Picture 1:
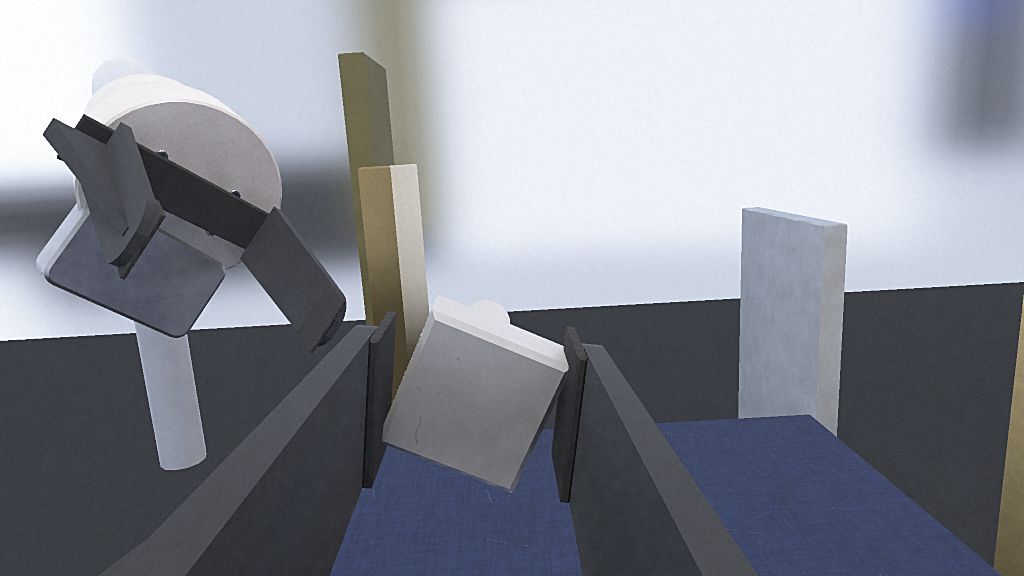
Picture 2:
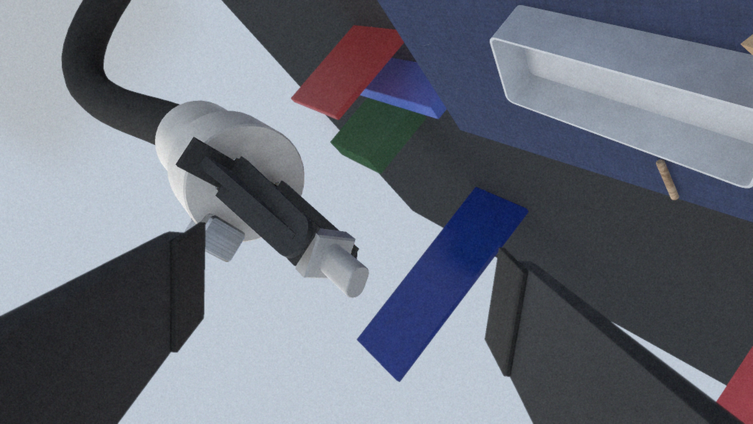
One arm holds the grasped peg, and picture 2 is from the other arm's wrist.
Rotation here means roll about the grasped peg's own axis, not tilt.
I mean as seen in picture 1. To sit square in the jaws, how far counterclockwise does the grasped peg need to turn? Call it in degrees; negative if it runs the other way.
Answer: +18
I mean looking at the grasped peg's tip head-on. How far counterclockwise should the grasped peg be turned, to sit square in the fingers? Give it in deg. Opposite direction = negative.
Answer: -18
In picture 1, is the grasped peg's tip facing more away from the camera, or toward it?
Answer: away
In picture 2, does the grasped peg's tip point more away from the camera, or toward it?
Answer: toward
